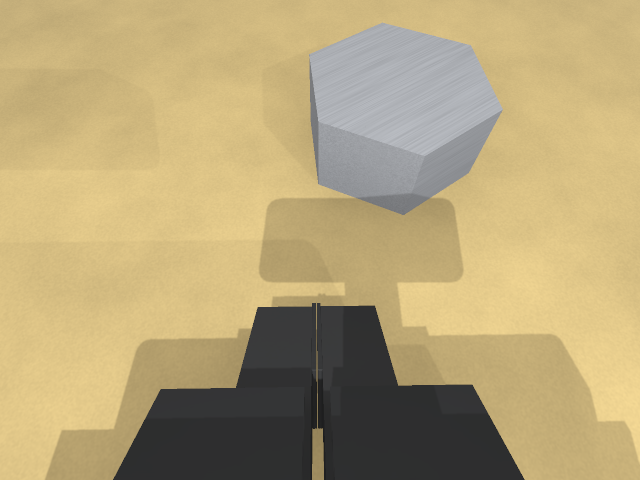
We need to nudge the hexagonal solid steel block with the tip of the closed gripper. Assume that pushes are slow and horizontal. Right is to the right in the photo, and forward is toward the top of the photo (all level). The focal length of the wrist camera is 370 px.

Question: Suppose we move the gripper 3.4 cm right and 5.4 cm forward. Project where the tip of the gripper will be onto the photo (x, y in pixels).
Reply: (422, 165)

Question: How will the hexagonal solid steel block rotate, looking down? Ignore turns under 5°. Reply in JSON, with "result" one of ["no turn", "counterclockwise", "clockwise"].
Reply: {"result": "counterclockwise"}
